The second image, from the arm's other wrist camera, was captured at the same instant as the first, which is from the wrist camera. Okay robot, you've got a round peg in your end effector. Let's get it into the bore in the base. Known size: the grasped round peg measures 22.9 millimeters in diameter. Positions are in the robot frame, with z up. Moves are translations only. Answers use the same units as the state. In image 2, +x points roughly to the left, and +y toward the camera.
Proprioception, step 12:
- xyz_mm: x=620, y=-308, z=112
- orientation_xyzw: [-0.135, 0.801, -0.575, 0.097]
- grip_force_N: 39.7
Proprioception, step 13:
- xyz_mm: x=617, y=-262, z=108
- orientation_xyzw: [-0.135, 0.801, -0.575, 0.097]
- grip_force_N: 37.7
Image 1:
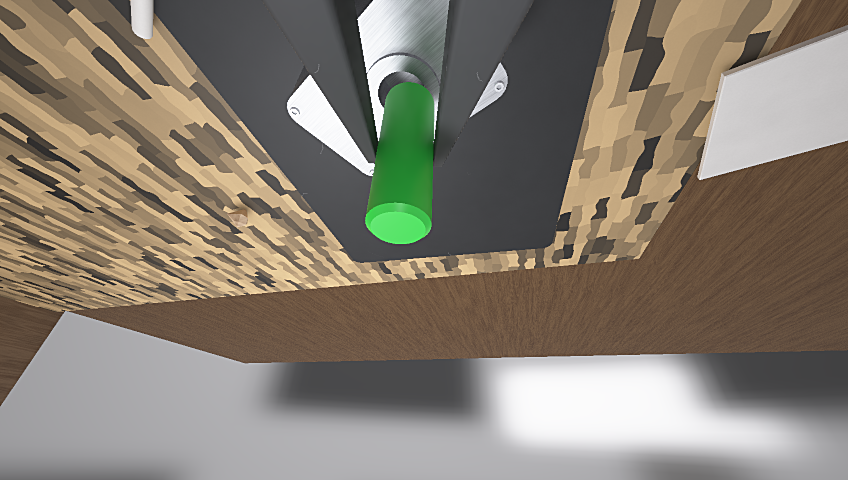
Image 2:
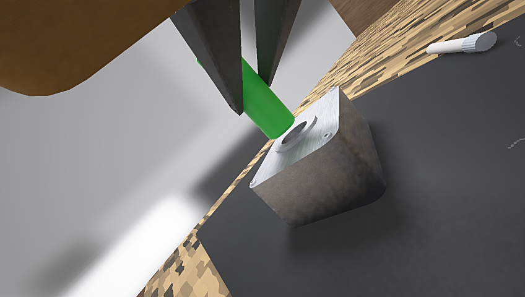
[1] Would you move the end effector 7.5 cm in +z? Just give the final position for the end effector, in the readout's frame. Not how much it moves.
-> x=617, y=-262, z=183

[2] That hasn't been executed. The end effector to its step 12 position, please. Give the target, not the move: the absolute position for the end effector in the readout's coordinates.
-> x=620, y=-308, z=112
